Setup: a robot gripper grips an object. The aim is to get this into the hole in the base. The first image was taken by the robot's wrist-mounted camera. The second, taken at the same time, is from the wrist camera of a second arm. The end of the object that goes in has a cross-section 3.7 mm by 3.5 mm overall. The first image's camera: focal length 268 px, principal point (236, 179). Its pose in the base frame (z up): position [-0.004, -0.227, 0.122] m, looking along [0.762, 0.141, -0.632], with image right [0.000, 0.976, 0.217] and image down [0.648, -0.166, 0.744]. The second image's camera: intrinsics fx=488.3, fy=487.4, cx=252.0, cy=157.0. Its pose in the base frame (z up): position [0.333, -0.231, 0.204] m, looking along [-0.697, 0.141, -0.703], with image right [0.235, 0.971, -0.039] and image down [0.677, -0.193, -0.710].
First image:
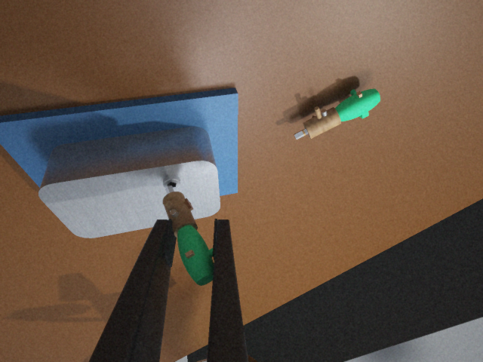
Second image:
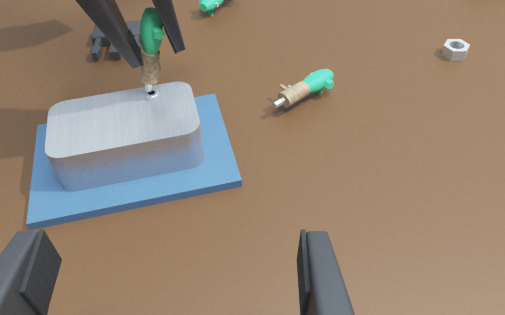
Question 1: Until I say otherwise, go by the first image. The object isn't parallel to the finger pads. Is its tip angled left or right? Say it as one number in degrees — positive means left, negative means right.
+25.4
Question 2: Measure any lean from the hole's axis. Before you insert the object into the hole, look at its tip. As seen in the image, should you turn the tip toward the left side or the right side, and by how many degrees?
The right side, 12.8 degrees
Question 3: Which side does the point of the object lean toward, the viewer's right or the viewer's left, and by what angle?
The viewer's left, 12.8°
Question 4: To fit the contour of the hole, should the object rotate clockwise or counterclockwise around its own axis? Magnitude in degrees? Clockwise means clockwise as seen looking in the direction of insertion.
Unclear from this view: somewhere between 54.0 degrees clockwise and 6.0 degrees clockwise. I'd look again from closer, or from another side.
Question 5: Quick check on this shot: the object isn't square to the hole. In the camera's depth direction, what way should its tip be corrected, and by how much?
Toward the camera, 1.8°
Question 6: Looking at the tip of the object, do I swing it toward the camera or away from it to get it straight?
Toward
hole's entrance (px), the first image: (171, 185)
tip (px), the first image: (169, 187)
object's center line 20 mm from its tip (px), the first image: (181, 220)
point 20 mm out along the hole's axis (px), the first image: (174, 219)
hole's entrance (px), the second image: (151, 92)
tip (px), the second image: (148, 90)
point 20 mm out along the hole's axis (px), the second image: (144, 63)
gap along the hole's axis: 1.8 mm
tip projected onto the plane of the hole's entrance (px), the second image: (149, 92)
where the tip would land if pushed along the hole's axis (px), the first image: (168, 185)
